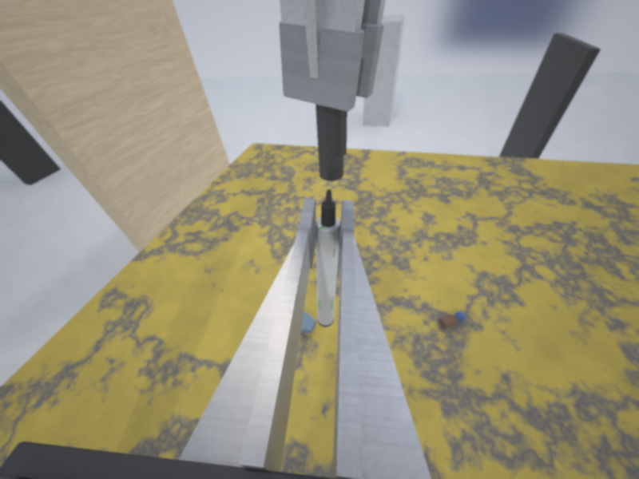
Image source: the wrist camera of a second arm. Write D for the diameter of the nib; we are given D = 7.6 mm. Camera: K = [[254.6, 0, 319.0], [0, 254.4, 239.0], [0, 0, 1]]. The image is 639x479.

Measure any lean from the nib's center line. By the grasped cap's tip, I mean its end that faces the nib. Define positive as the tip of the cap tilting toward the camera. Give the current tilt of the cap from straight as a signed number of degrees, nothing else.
4

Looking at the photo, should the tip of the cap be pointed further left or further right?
It should be pointed further left.

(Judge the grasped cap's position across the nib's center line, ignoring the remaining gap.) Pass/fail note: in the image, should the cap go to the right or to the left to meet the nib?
To the left

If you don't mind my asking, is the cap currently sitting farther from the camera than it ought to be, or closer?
farther

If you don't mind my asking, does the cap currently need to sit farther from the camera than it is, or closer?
closer
